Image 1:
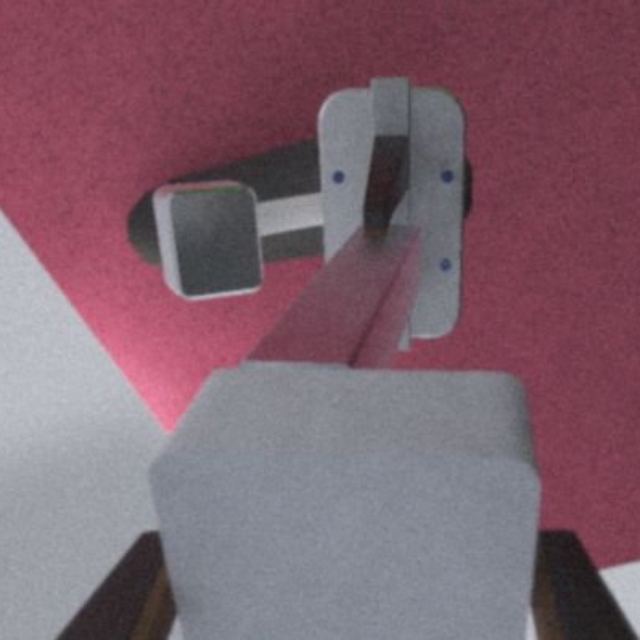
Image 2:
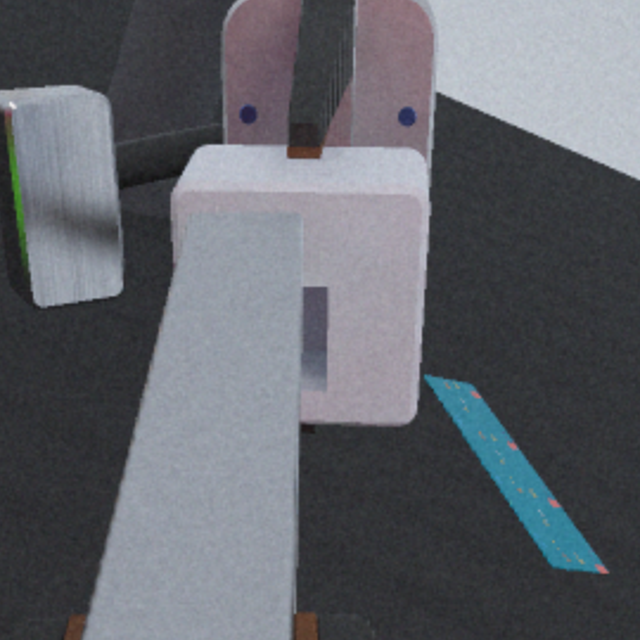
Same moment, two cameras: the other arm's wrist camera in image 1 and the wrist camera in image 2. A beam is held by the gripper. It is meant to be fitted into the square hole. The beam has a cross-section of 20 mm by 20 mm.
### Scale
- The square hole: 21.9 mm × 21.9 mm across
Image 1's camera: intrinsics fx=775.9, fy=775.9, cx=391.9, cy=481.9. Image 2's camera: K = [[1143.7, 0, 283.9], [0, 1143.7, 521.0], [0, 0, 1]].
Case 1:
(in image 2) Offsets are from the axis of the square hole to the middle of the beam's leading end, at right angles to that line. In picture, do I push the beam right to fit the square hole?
Yes

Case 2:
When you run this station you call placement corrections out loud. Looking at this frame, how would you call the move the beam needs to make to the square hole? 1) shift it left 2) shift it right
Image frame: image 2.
2

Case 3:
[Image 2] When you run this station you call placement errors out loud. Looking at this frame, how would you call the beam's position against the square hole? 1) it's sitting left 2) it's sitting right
1

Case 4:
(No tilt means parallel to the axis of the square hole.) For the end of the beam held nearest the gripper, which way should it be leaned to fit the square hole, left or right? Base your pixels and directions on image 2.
left

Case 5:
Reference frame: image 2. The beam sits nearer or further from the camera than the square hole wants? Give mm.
Nearer, 18 mm.

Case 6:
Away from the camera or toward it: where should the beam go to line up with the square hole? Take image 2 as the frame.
Away from it

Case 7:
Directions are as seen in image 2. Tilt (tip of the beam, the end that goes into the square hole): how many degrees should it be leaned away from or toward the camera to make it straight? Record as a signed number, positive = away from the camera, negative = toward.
1.9°

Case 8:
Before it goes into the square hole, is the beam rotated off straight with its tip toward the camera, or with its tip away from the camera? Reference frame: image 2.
It's rotated with its tip toward the camera.

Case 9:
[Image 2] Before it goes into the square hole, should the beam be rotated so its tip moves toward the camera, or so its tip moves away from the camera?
It should be rotated so its tip moves away from the camera.
